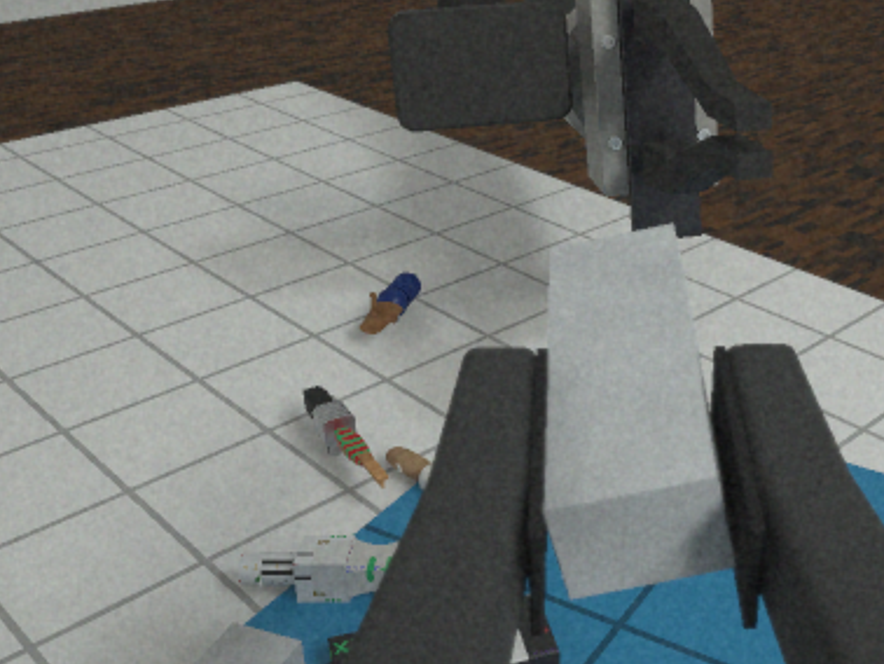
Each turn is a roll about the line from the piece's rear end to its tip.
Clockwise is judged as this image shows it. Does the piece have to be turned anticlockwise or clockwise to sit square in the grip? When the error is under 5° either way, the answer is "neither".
Clockwise
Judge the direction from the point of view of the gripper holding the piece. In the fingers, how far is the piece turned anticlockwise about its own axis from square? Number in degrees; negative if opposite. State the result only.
13
